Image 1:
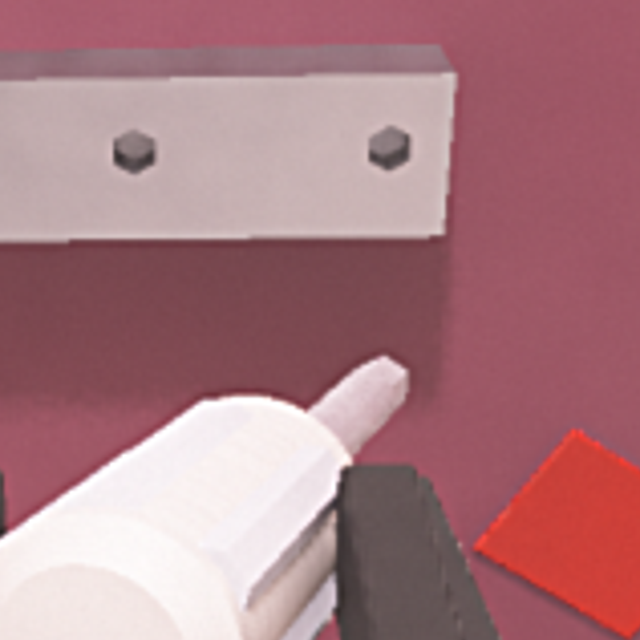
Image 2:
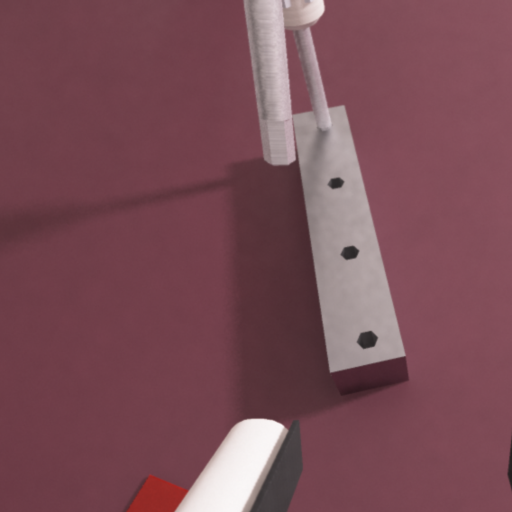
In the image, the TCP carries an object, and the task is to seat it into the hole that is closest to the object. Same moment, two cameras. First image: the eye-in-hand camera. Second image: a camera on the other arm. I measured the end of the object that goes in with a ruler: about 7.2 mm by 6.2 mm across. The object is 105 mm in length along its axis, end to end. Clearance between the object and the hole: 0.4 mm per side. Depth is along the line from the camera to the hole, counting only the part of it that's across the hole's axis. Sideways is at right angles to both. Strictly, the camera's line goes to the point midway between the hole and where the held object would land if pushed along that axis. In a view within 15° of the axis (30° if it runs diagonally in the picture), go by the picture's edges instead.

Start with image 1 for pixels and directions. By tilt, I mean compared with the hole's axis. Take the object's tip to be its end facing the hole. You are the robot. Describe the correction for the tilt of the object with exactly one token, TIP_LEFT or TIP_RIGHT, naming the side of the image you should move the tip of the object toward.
TIP_LEFT
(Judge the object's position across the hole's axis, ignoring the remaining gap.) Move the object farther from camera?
No
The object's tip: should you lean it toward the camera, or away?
toward
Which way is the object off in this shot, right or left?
It's off to the left.
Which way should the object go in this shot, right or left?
It should go right.
